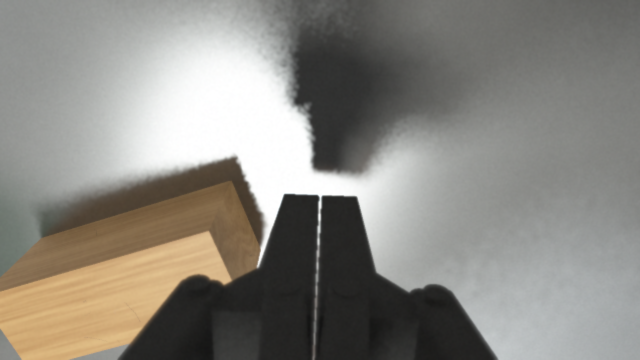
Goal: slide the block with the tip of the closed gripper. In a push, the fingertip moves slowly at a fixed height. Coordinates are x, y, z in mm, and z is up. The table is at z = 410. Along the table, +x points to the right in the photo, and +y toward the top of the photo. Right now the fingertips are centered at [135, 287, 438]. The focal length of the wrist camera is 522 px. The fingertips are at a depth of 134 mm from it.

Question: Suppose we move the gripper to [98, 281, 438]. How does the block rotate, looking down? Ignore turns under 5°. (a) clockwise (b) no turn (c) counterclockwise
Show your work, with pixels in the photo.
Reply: The push goes from [319, 225] to [180, 242].
In the photo, it goes mostly left.
The center of mass is at [133, 271]. Projected to the push's height, it's at [119, 295].
The push's line passes above the center of mass.
Pushing left, above the center of mass, turns it counterclockwise.
Answer: c

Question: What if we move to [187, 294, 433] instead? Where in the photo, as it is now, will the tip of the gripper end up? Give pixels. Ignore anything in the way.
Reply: [525, 193]

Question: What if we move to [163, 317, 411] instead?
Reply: [423, 87]
